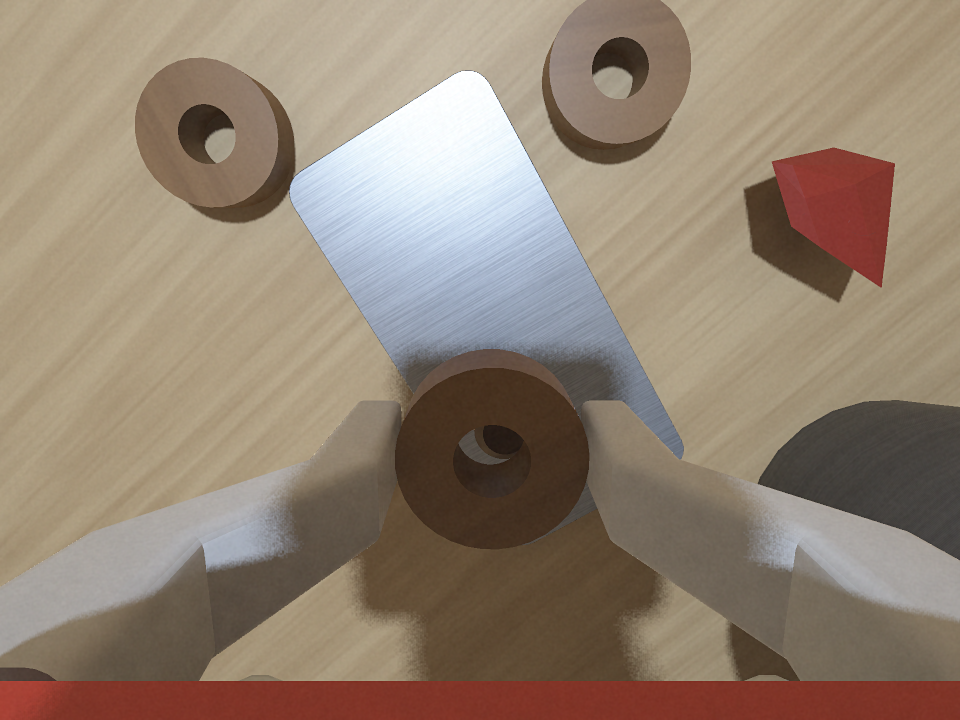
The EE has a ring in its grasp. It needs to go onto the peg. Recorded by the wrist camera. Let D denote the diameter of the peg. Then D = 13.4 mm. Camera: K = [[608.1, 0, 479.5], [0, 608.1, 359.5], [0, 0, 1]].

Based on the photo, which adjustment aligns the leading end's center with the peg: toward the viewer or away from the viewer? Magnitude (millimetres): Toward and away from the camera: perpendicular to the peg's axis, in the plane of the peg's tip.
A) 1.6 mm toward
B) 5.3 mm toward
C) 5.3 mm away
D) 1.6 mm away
D
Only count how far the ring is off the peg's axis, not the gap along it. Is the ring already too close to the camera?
Yes
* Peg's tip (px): (505, 433)
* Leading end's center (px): (490, 432)
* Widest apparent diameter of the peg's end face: 45 px
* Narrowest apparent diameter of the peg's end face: 42 px
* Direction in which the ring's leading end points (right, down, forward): [0.00, -0.24, 0.97]
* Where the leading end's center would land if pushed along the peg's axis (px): (490, 428)
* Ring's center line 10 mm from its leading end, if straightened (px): (492, 450)
